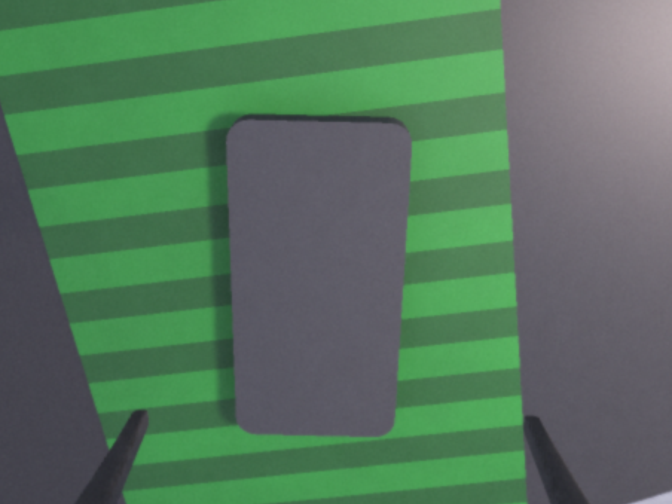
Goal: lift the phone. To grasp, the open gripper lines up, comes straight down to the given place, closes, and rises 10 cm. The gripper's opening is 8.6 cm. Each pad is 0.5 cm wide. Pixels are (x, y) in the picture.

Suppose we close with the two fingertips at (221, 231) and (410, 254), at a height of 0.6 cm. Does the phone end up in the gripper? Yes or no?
Yes
